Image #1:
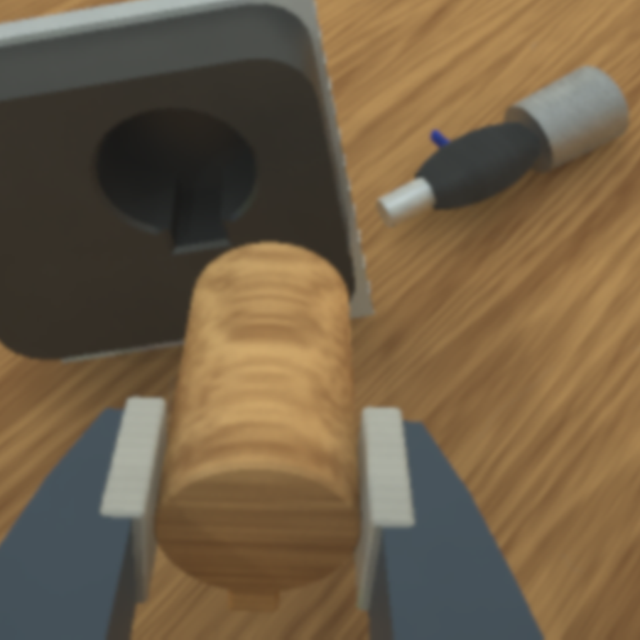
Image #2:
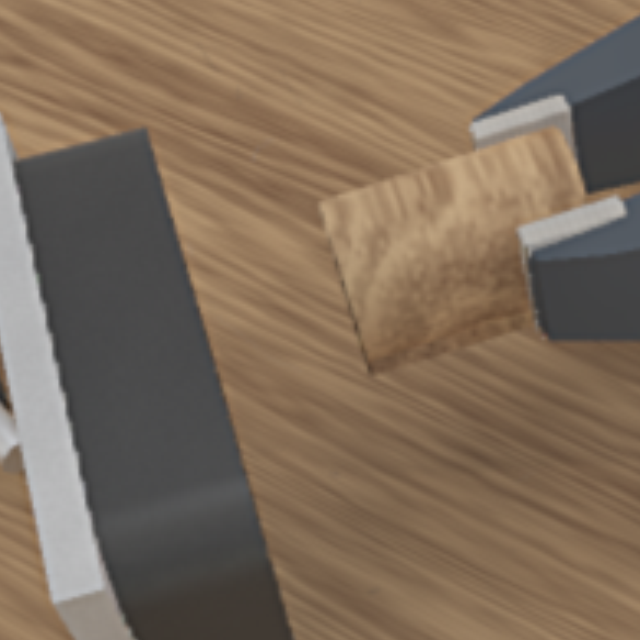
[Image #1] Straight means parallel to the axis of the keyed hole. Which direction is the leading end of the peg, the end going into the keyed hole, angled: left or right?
right
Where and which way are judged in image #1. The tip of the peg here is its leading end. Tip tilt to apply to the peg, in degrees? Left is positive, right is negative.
+3.3°
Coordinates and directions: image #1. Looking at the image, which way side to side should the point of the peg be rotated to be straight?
Left
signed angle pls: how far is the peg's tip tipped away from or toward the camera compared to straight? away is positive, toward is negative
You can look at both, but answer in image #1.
+5.5°
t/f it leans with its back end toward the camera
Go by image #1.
true
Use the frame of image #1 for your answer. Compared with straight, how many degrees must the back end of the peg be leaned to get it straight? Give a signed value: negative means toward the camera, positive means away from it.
+5.5°
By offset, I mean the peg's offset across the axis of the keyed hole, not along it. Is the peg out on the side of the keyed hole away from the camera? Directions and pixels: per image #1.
Yes
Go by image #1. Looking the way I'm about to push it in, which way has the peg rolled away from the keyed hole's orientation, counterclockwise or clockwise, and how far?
Clockwise, 13.6°.
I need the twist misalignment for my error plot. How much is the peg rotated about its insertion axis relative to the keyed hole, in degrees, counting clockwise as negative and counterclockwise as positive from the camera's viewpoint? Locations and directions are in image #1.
-13.6°
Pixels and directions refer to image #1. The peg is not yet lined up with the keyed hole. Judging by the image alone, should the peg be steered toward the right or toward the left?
Toward the left
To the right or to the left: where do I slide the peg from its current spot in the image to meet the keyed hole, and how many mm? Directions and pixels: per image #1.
To the left, 19.2 mm
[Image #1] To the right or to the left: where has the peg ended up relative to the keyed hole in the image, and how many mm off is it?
To the right, 19.2 mm
